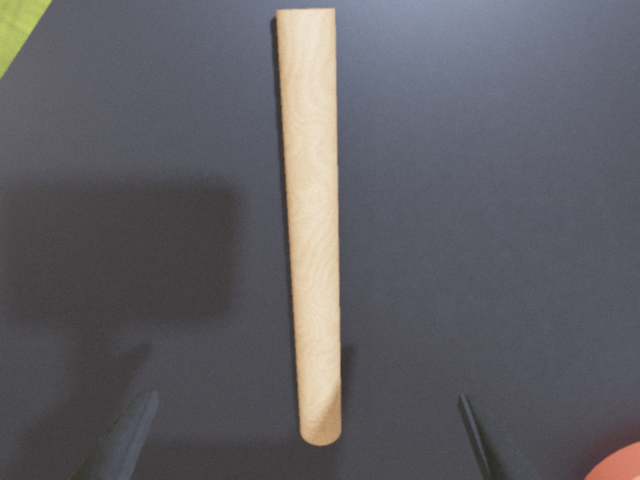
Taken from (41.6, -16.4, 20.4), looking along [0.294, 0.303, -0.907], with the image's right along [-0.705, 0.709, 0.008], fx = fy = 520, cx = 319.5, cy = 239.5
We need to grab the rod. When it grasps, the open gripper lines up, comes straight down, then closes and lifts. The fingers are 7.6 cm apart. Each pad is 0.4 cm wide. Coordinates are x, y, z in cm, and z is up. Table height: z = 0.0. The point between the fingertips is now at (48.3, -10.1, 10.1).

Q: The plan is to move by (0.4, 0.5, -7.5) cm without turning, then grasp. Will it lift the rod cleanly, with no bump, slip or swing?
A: No
